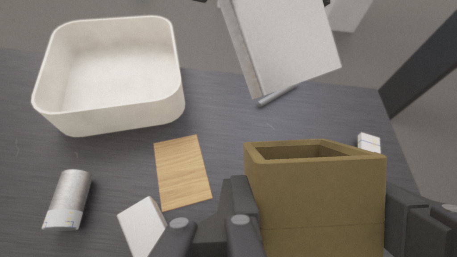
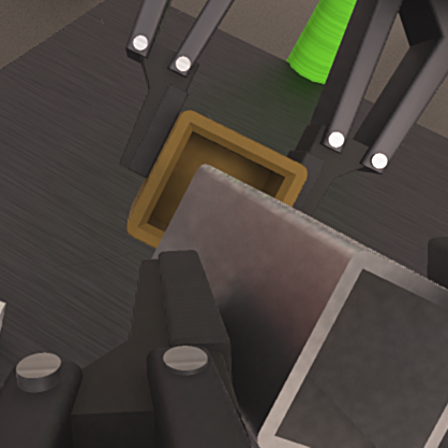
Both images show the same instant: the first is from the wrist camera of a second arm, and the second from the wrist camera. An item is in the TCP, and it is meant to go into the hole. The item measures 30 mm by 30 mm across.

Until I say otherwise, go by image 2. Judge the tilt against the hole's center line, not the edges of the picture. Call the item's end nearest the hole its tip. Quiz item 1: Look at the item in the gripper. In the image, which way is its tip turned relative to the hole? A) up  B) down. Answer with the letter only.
A
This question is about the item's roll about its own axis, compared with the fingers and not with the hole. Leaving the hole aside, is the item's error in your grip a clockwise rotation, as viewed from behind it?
Yes
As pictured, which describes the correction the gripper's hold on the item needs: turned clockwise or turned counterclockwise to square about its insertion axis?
It needs to be turned counterclockwise.
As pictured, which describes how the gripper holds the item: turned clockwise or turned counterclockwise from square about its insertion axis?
It's held turned clockwise from square.
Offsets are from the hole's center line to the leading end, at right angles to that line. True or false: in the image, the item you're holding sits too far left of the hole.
True
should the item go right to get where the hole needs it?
yes
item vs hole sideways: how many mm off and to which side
1.5 mm, left
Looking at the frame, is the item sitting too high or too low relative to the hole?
Too low
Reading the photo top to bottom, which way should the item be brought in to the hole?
Toward the top
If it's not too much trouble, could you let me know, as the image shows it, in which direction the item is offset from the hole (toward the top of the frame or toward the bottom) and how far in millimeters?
Toward the bottom of the frame, 5.9 mm
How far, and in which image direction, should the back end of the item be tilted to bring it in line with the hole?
16° to the left
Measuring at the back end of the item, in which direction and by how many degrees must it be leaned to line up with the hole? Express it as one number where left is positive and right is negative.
+16°
